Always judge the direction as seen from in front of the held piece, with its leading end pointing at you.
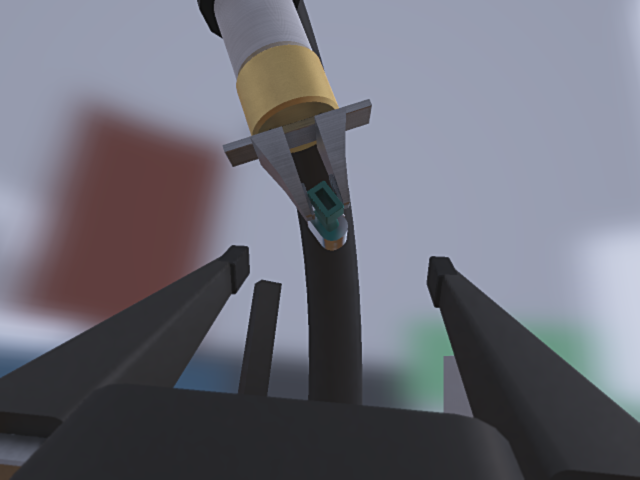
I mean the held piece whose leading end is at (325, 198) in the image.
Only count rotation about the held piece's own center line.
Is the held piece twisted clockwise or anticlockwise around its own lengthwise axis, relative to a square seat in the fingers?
Anticlockwise
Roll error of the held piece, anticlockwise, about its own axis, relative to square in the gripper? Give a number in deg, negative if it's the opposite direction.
17
